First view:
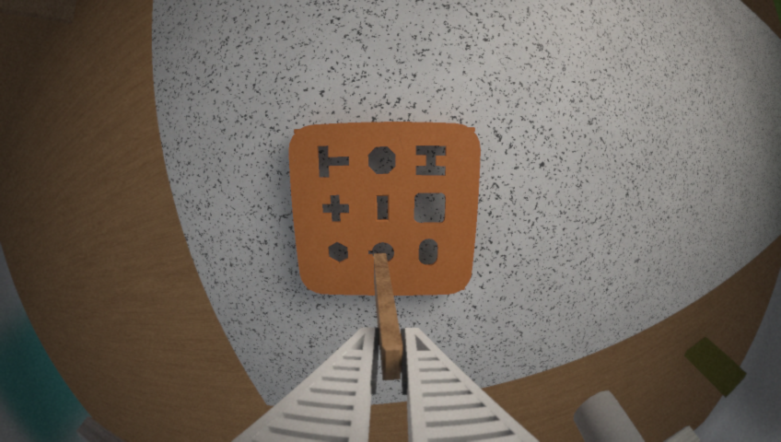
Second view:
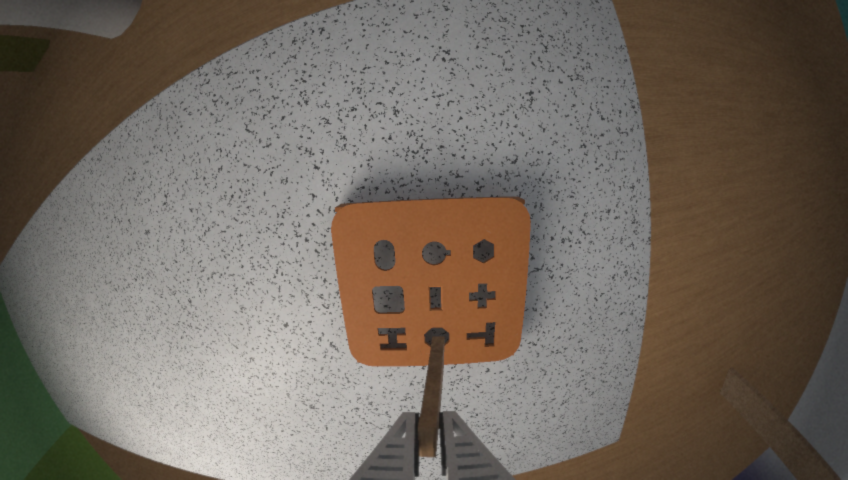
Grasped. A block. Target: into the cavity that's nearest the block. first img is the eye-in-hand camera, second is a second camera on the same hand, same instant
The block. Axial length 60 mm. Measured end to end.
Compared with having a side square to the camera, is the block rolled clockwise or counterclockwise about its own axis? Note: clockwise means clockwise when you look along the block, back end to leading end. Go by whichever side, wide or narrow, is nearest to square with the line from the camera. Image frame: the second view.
Counterclockwise

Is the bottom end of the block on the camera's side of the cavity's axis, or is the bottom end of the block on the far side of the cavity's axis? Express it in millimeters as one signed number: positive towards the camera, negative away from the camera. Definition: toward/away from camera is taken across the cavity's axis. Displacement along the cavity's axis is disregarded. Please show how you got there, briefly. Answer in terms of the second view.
The second view: leading end at [438, 349], cavity at [435, 298]
The first view: leading end at [379, 267], cavity at [382, 208]
Let g be the gap along the axis, d the offset away from the second view's camera, and s the offset to the right in the second view
s ≈ -0.8 mm
In the second view it looks 24.4 mm out along the axis: 0.45 g + 0.89 d = 24.4
In the first view it looks 27.0 mm out along the axis: 0.23 g - 0.95 d + 0.2 s = 27.0
Solving: g = 74.9 mm, d = -10.5 mm
=> 10.5

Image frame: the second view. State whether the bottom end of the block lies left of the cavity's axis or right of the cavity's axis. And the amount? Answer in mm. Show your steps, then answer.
Leading end at [438, 349], cavity at [435, 298]
Gap along the axis ≈ 75.5 mm
Pushed straight in, it lands at [433, 285]
Its miss has a component of 1.2 px left
Scale that way ≈ 1.43 px/mm
Offset = 1.2 / 1.43 = 0.8 mm
=> Left, 0.8 mm

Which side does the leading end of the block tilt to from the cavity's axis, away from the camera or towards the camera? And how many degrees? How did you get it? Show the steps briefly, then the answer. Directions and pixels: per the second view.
Leading end at [438, 349]
50 mm back along its center line: [429, 423]
If it were straight, that would be at [444, 430]
The difference has a component of 6.6 px towards the camera
At about 1.78 px/mm, that's 6.6 / 1.78 = 3.7 mm
Its back end leans asin(3.7 / 50) = 4° that way, so its leading end points away from the camera
=> Away, 4°
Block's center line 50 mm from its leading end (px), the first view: [389, 342]
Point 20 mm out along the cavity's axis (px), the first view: [381, 215]
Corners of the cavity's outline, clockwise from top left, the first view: [376, 196], [387, 196], [387, 220], [376, 220]
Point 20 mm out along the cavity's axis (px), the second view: [437, 312]
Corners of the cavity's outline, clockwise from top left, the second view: [429, 287], [441, 287], [441, 309], [430, 309]
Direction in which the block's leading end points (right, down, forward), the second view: [0.10, -0.22, 0.97]
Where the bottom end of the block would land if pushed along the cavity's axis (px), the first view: [384, 222]

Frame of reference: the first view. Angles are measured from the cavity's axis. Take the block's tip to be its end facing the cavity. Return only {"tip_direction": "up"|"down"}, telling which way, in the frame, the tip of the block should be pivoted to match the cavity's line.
{"tip_direction": "down"}

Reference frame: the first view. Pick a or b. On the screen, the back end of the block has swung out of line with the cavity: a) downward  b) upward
a
